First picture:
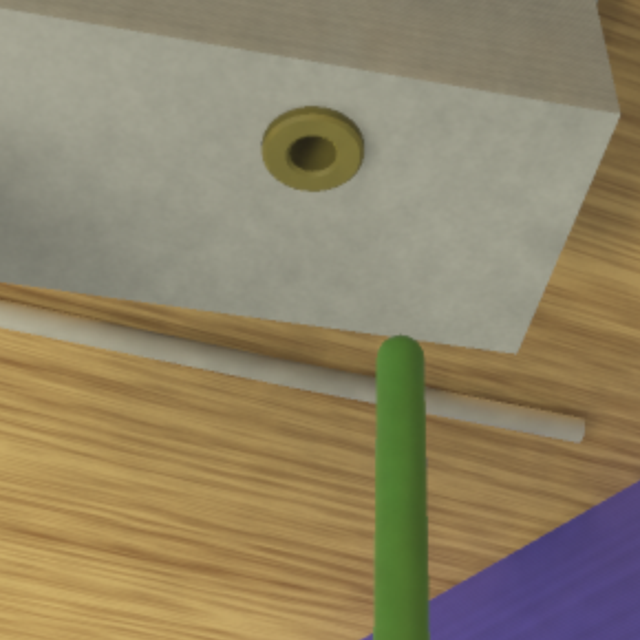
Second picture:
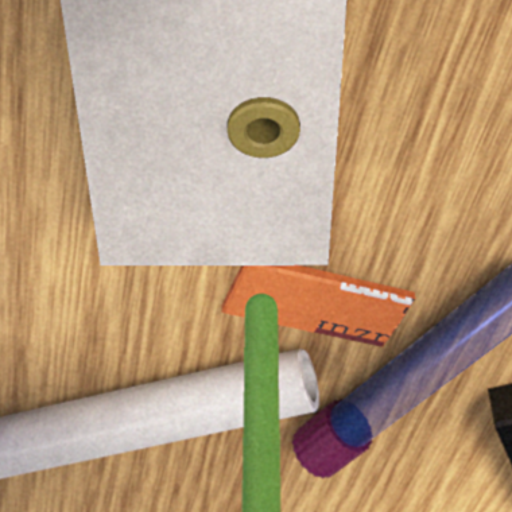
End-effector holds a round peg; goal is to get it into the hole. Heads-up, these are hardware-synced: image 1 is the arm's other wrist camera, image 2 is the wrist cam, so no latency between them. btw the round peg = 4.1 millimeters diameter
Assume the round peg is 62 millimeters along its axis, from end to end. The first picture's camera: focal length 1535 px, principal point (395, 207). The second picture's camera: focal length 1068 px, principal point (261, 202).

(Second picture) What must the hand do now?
Shift the round peg 7.9 mm closer to the camera. Then push it straight in.
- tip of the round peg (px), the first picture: (400, 341)
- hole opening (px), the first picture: (313, 156)
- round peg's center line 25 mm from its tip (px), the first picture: (401, 589)
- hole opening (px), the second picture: (263, 133)
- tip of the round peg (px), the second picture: (261, 297)
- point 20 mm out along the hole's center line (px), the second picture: (264, 240)
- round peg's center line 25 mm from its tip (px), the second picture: (261, 470)
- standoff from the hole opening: 22.2 mm
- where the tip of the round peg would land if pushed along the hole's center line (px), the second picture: (260, 176)
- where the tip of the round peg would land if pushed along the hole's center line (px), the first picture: (392, 172)
